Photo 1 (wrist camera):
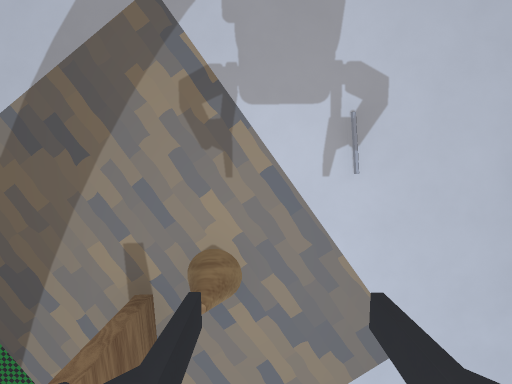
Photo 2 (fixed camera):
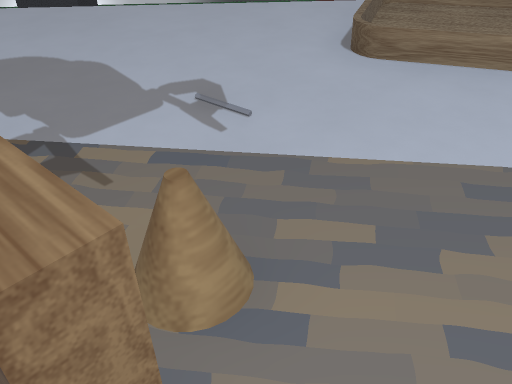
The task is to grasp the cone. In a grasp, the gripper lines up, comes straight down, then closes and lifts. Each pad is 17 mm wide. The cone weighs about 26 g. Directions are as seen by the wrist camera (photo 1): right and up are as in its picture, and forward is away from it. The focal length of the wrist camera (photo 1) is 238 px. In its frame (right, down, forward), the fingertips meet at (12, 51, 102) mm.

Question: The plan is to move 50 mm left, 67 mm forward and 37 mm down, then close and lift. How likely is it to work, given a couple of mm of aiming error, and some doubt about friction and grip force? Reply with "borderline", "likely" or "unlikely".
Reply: borderline
